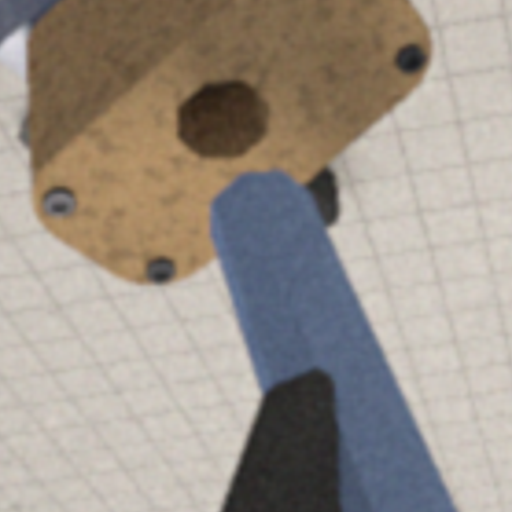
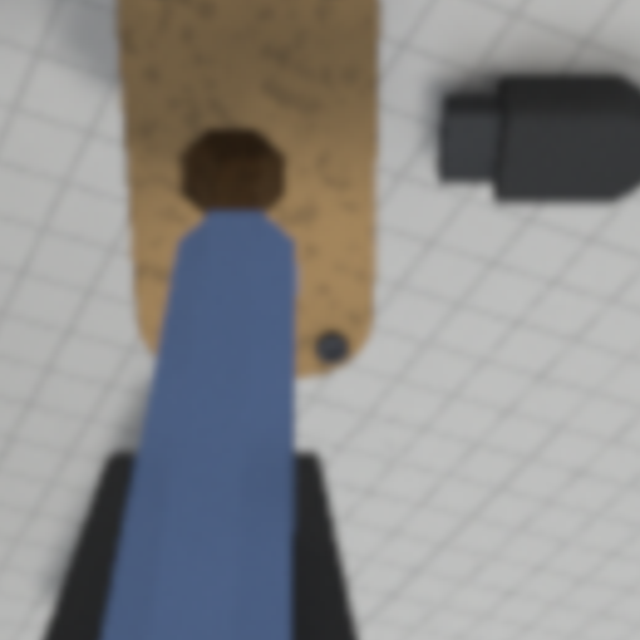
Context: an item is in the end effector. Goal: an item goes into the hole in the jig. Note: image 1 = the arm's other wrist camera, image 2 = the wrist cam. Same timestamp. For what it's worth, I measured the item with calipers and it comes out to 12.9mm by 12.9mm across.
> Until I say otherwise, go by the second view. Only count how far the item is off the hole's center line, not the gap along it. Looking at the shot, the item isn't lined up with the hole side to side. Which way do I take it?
Left
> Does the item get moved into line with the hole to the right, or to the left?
left
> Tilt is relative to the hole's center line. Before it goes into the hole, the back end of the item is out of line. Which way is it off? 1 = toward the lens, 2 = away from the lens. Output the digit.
1
